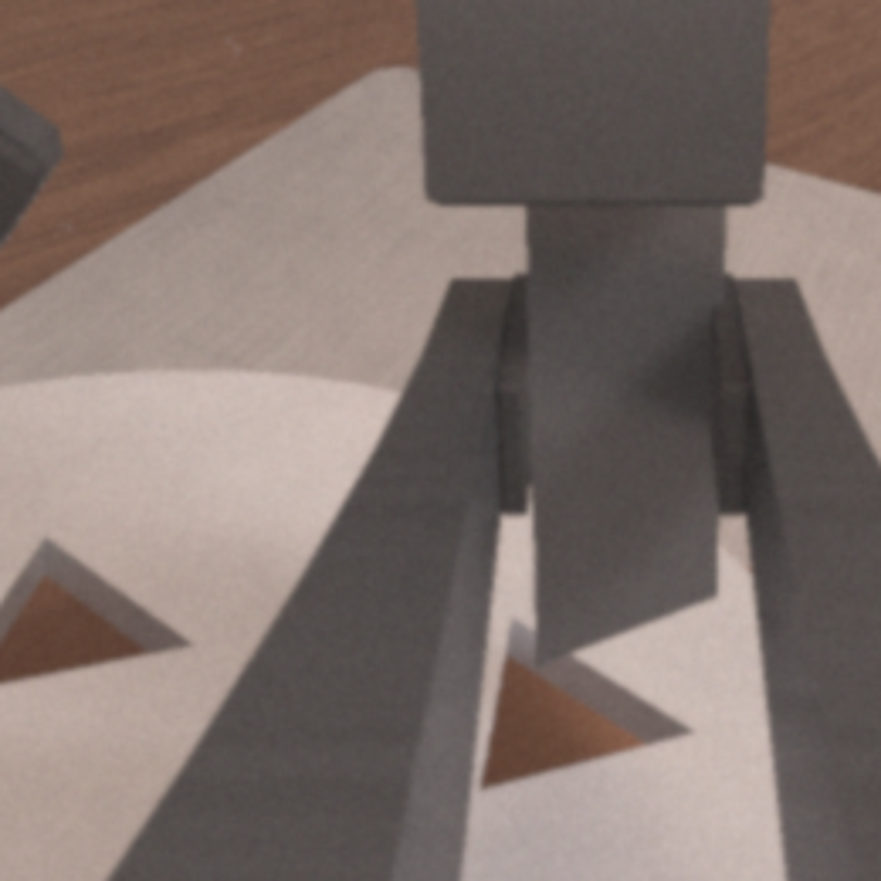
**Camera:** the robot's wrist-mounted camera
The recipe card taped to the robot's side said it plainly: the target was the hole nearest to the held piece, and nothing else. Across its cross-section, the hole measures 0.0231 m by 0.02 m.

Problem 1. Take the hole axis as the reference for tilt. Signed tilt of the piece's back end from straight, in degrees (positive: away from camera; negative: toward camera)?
+2°
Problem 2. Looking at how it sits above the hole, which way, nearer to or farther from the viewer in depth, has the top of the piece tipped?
Away from the viewer
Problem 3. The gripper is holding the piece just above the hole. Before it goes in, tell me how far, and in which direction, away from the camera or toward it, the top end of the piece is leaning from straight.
2 degrees, away from the camera
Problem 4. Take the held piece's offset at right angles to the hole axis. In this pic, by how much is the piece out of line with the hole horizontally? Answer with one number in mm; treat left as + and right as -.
-2 mm
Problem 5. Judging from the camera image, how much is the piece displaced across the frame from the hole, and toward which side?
2 mm toward the right
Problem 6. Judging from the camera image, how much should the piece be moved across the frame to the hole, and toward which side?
2 mm toward the left
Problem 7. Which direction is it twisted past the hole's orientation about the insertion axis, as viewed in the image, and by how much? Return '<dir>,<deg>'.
counterclockwise,3
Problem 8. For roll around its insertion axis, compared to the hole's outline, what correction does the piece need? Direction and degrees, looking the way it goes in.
Clockwise 3°
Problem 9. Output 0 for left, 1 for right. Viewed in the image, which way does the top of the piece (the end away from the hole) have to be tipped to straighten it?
1
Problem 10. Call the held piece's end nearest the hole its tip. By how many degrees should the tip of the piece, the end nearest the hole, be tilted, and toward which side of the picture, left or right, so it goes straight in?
9° to the left
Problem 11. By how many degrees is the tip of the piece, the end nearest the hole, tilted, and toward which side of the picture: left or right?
9° to the right
